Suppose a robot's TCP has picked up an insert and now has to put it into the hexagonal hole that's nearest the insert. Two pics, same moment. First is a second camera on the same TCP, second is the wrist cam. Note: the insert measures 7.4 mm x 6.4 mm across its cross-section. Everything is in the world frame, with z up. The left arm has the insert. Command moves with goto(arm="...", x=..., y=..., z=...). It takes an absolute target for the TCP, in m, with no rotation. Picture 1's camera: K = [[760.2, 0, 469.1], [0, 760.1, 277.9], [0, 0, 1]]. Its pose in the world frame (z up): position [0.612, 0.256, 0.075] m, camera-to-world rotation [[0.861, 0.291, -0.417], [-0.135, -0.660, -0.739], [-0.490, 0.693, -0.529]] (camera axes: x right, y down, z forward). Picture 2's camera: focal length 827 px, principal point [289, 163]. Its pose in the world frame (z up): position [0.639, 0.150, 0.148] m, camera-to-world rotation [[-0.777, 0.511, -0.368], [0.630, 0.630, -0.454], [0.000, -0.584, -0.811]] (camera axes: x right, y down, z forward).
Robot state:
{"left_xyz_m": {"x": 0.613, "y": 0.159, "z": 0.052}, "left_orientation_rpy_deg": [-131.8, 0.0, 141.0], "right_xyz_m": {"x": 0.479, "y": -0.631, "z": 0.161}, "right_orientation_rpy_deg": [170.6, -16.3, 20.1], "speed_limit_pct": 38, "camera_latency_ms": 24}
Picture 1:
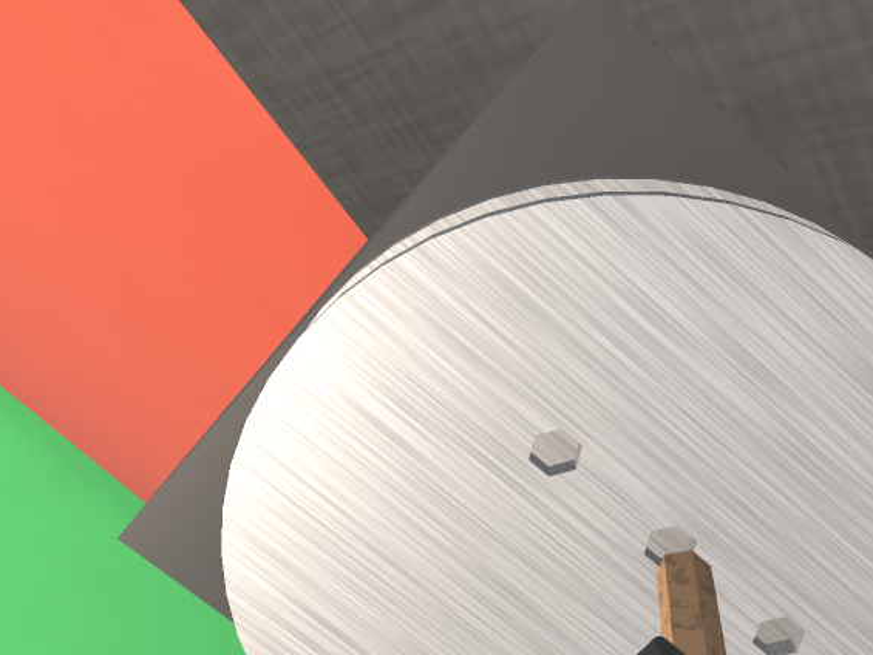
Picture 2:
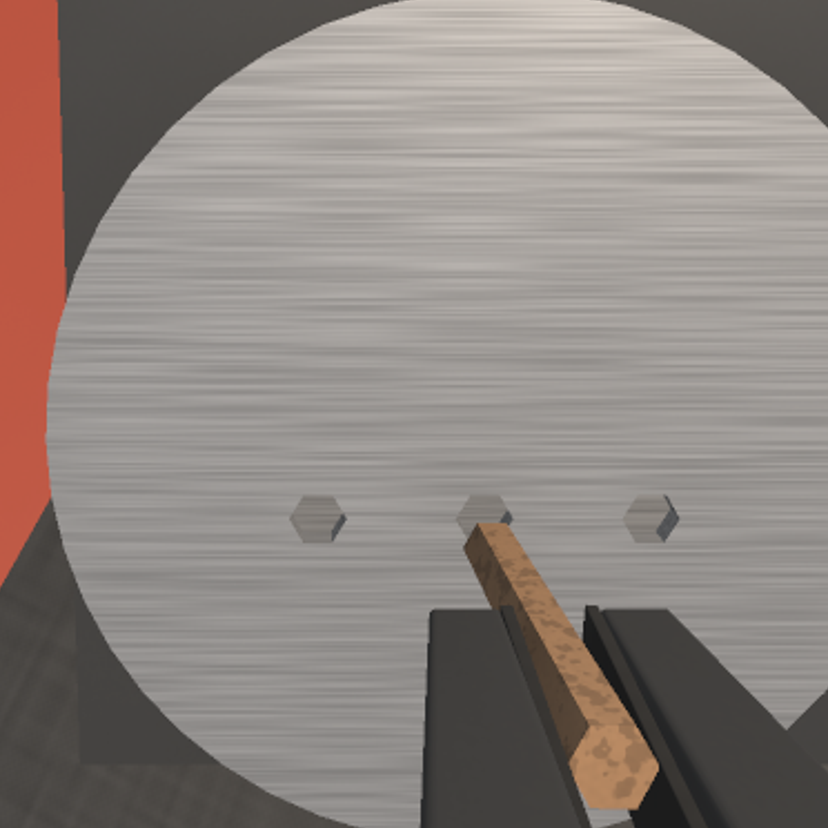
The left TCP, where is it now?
{"x": 0.613, "y": 0.159, "z": 0.052}
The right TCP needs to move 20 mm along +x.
goto(arm="right", x=0.499, y=-0.631, z=0.161)
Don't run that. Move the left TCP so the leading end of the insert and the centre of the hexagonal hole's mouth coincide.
goto(arm="left", x=0.610, y=0.156, z=0.049)
